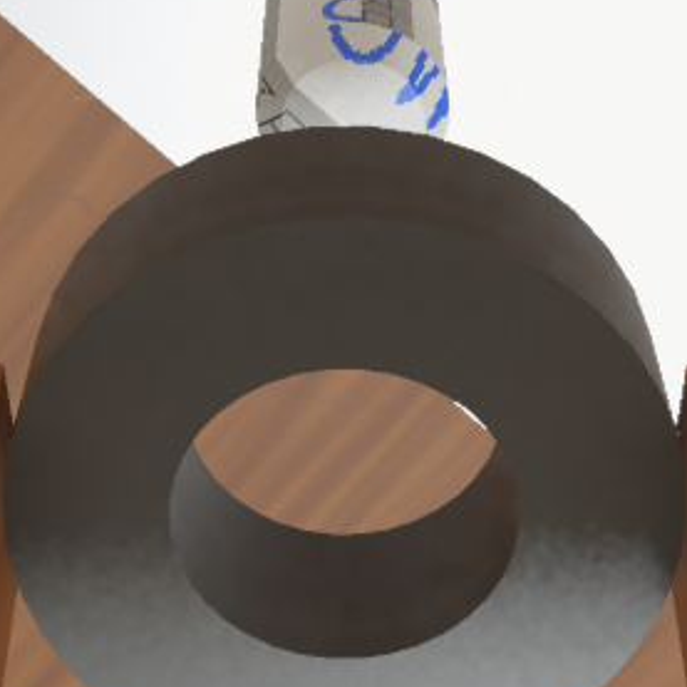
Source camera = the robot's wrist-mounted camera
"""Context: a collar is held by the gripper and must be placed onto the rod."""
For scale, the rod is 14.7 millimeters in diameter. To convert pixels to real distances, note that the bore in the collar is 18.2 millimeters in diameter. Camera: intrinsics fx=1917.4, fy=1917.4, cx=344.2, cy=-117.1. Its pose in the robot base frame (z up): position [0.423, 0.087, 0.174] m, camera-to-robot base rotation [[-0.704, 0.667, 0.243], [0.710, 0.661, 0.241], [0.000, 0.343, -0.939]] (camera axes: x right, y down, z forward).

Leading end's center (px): (344, 402)
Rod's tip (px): (352, 123)
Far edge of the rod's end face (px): (352, 187)
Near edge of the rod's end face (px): (352, 58)
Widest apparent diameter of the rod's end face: 143 px
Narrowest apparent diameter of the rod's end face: 128 px
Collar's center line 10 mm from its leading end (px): (344, 517)
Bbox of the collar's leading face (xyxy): [33, 125, 655, 650]
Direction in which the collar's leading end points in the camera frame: [0.00, -0.34, 0.94]
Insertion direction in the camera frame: [0.00, -0.34, 0.94]
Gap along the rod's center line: 0.0353 m
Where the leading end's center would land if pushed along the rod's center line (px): (344, 117)

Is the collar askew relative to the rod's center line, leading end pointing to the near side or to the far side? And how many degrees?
0 degrees

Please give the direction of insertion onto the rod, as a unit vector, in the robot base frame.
[0.00, 0.00, -1.00]

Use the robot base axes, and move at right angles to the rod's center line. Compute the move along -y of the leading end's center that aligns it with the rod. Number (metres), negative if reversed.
-0.0008

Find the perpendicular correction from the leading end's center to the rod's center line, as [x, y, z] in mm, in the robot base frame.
[0.0, 0.8, 0.0]

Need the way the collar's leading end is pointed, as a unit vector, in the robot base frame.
[0.00, 0.00, -1.00]

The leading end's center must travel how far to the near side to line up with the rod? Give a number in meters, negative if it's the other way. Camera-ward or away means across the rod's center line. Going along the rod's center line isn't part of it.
-0.0005

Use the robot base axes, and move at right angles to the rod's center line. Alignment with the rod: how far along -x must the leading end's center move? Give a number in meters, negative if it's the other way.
0.0000
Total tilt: 0 degrees
